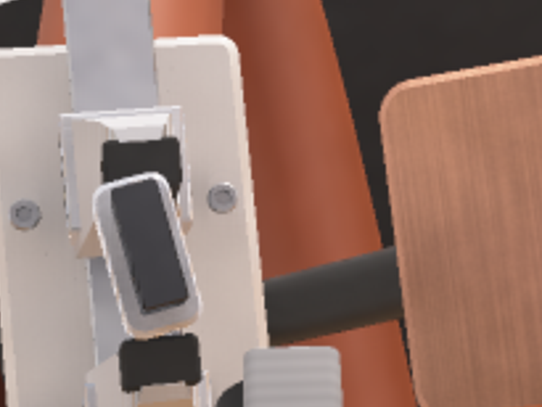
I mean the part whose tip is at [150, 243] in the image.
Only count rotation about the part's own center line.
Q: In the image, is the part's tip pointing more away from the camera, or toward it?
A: toward
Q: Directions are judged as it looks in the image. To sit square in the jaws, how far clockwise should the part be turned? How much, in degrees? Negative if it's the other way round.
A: 10
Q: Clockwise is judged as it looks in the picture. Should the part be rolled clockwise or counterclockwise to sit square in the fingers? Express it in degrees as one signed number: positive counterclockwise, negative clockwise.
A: -10
